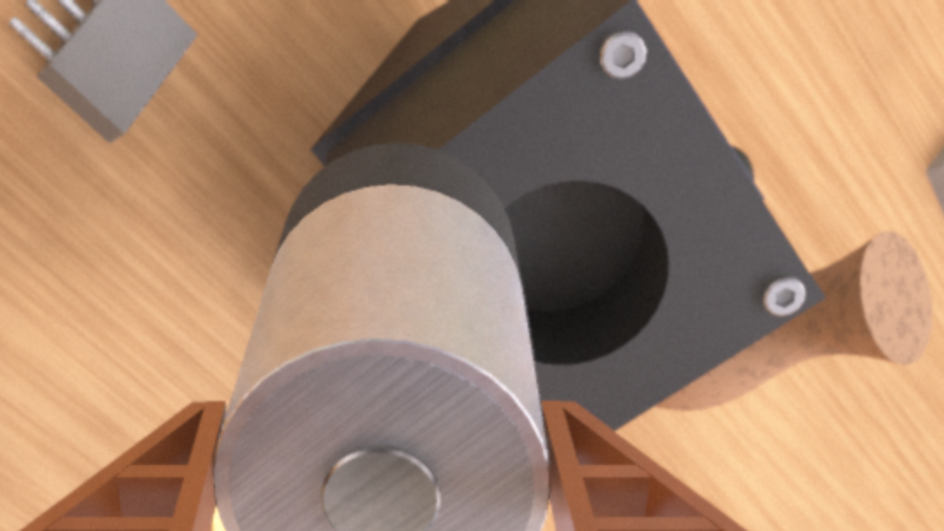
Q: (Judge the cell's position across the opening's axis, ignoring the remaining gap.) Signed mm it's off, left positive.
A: 25.2 mm
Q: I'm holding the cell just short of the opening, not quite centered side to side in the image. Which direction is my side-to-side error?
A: Leftward.
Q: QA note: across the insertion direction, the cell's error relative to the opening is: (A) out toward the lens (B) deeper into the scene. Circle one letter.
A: A
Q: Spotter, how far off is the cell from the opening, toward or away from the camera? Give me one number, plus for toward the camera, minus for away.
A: +21.4 mm
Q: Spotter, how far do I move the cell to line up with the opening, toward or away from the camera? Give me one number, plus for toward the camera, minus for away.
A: -21.4 mm
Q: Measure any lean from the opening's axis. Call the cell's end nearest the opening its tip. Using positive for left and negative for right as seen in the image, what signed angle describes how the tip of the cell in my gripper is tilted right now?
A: -2°
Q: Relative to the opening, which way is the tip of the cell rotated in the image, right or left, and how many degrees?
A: Right, 2 degrees
